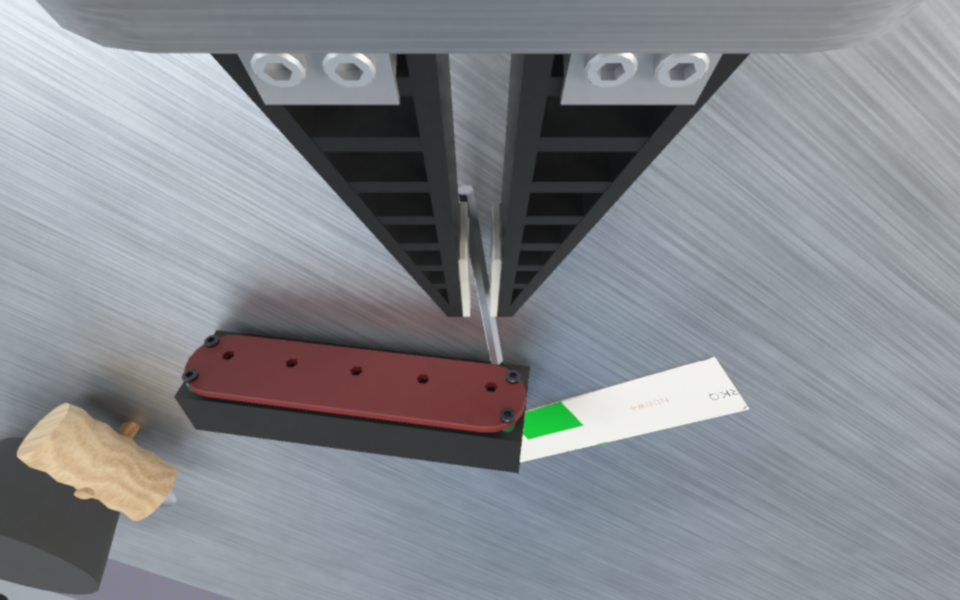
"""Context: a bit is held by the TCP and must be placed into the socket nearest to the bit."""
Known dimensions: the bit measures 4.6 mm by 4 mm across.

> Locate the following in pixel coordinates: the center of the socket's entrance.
[491, 387]
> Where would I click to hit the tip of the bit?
[496, 360]
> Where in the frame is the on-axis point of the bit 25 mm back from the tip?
[487, 312]
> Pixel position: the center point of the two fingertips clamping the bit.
[479, 292]
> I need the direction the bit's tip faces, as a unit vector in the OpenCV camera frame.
[0.13, 0.68, 0.72]
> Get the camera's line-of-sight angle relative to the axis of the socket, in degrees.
36
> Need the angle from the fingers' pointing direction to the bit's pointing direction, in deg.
25
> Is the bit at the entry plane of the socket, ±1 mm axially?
no
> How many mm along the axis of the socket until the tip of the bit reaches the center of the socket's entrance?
11.7 mm
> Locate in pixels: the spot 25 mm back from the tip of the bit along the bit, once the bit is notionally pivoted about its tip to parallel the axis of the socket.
[498, 310]
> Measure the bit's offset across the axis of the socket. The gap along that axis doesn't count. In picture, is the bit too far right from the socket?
Yes
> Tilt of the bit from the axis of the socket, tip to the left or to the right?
right
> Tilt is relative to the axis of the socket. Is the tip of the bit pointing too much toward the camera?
No
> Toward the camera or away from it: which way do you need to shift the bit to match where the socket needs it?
Toward
